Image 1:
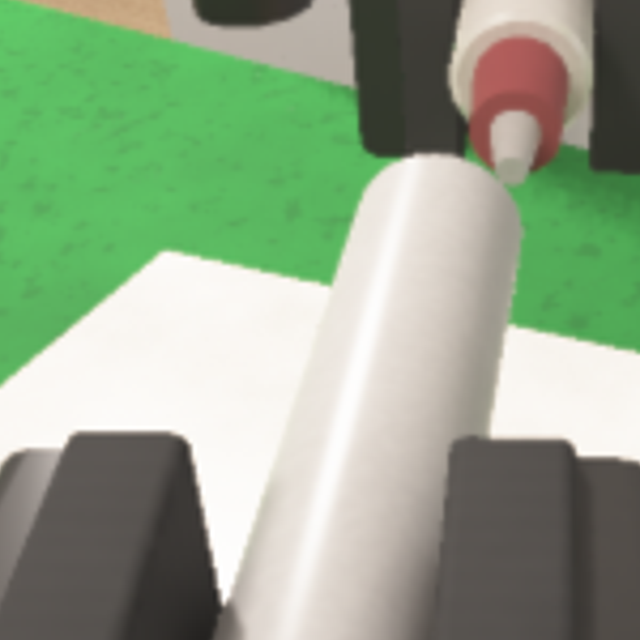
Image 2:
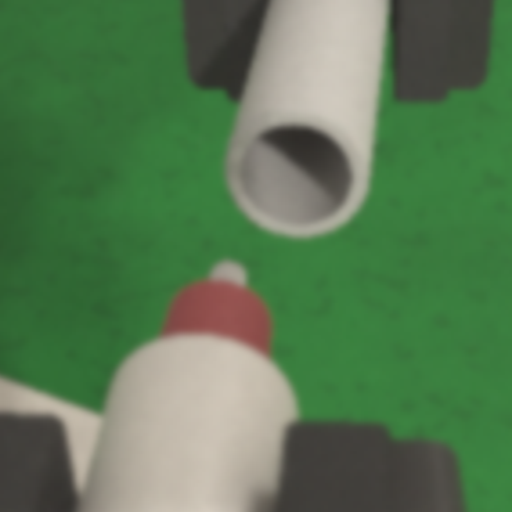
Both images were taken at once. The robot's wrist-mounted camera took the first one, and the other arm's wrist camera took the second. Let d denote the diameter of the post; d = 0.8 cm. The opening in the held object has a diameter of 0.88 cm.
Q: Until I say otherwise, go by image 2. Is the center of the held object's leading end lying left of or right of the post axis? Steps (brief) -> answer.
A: Leading end at (296, 176), post at (228, 276)
Gap along the axis ≈ 11.1 mm
Pushed straight on, it lands at (286, 254)
Its miss has a component of 53.8 px right
Scale that way ≈ 14.11 px/mm
Offset = 53.8 / 14.11 = 3.8 mm
Answer: right

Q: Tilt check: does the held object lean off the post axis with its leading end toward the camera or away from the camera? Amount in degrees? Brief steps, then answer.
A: Leading end at (296, 176)
30 mm back along its center line: (327, 16)
If it were straight, that would be at (315, 20)
The difference has a component of 5.6 px toward the camera
At about 10.36 px/mm, that's 5.6 / 10.36 = 0.5 mm
Its rear end leans asin(0.5 / 30) = 1° that way, so its leading end points away from the camera
Answer: away, 1°

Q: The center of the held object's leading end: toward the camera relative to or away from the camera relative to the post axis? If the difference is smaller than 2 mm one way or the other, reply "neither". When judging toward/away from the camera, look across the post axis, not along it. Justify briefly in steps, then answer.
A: Image 2: leading end at (296, 176), post at (228, 276)
Image 1: leading end at (440, 227), post at (511, 171)
Let g be the gap along the axis, d the offset away from image 2's camera, and s the offset to the right in image 2
s ≈ 3.8 mm
In image 2 it looks 8.5 mm out along the axis: 0.56 g - 0.83 d + 0.03 s = 8.5
In image 1 it looks 4.2 mm out along the axis: 0.49 g + 0.84 d + 0.23 s = 4.2
Solving: g = 11.2 mm, d = -2.6 mm
Answer: toward

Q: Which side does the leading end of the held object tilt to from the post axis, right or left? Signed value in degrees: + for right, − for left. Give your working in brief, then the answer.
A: Leading end at (296, 176)
30 mm back along its center line: (327, 16)
If it were straight, that would be at (315, 20)
The difference has a component of 11.1 px right
At about 10.5 px/mm, that's 11.1 / 10.5 = 1.1 mm
Its rear end leans asin(1.1 / 30) = 2° that way, so its leading end points left
Answer: -2
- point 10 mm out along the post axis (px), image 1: (503, 244)
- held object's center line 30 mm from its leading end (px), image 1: (365, 528)
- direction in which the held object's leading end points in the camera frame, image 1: [0.11, -0.65, 0.75]
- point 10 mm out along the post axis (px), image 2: (241, 204)
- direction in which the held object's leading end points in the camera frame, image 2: [-0.09, 0.68, -0.72]
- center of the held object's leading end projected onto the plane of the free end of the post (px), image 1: (454, 147)

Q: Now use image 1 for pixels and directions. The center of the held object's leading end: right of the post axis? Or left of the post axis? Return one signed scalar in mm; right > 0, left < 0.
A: -4.4
